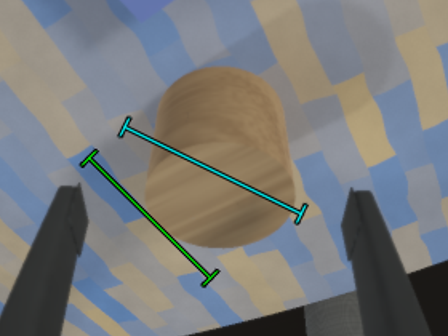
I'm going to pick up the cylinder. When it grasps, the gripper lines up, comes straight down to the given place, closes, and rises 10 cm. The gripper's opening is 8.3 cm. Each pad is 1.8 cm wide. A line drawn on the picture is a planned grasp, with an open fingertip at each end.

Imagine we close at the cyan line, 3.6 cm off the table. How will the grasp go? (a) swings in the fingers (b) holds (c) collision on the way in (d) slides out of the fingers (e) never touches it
b
